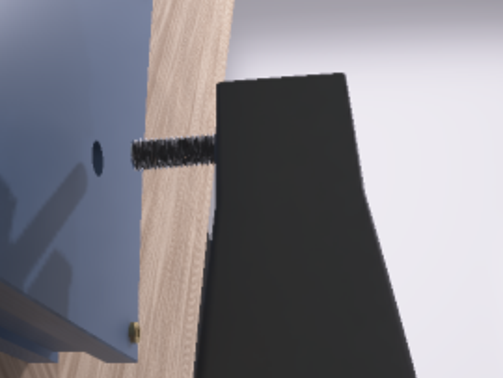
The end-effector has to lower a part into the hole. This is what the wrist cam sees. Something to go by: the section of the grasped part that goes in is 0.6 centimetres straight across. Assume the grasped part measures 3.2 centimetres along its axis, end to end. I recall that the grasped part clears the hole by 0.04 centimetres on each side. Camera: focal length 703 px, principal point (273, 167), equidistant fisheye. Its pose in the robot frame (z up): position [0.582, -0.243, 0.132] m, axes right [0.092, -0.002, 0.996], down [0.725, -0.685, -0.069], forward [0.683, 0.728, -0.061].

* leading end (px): (134, 155)
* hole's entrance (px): (97, 158)
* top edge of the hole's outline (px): (96, 140)
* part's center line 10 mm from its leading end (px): (187, 151)
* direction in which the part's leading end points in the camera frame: [-1.00, 0.08, 0.02]
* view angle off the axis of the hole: 72°
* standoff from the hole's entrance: 7.1 mm
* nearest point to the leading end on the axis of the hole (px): (134, 155)
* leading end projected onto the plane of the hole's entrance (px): (97, 158)

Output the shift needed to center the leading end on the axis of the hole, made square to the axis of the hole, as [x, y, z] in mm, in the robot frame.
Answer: [0.1, 0.0, 0.0]
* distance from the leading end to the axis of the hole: 0.1 mm
